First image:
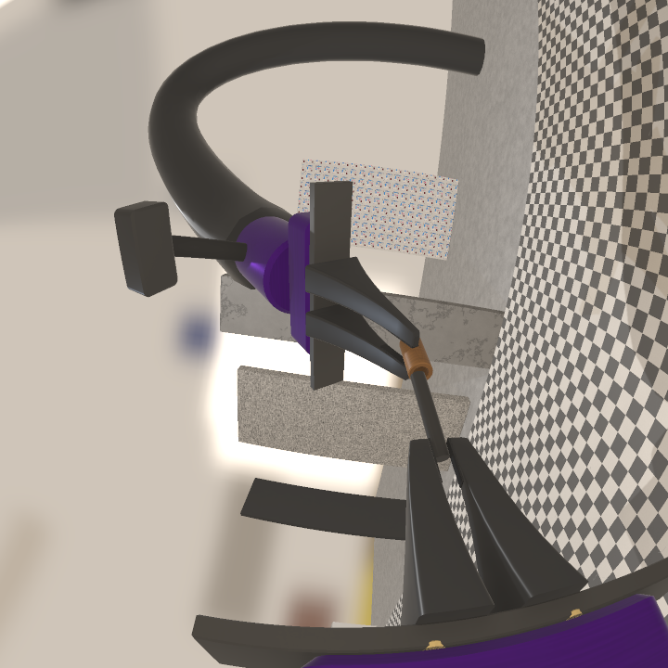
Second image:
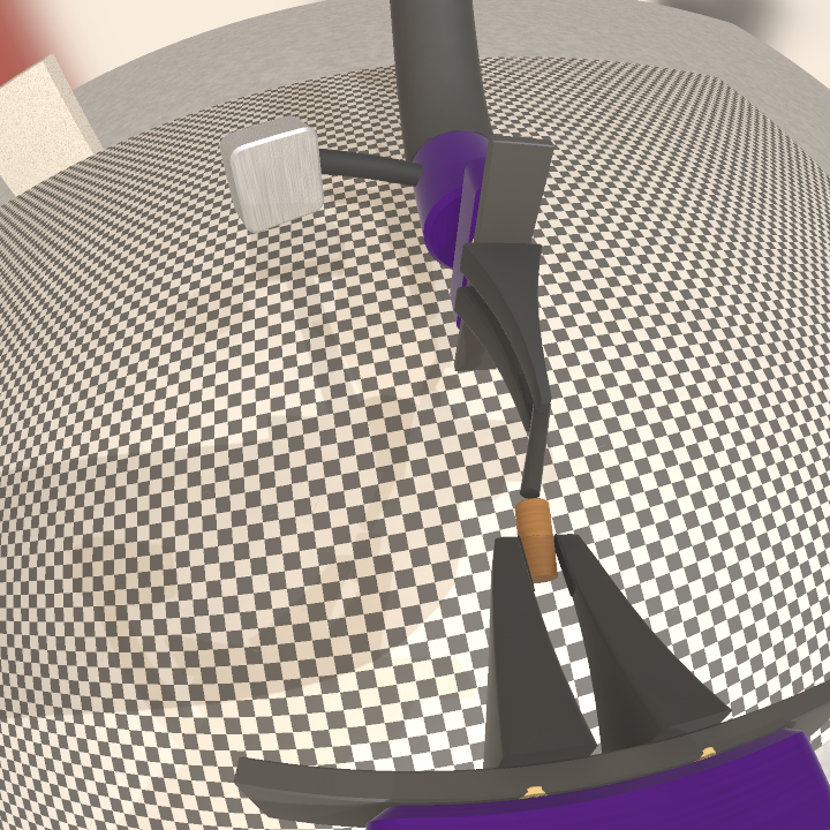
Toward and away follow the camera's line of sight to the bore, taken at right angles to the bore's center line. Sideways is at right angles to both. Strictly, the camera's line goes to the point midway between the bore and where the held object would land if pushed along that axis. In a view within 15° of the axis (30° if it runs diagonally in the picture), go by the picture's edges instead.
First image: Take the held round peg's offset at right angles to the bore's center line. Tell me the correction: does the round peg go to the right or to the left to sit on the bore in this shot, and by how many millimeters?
To the right, 2 millimeters
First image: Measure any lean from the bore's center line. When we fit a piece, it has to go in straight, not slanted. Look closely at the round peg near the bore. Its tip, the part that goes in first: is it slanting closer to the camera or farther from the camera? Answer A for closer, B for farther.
A
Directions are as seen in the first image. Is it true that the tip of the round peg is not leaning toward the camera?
No
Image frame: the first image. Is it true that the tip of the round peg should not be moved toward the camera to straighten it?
Yes
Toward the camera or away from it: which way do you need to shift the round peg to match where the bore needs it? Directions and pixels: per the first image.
Away
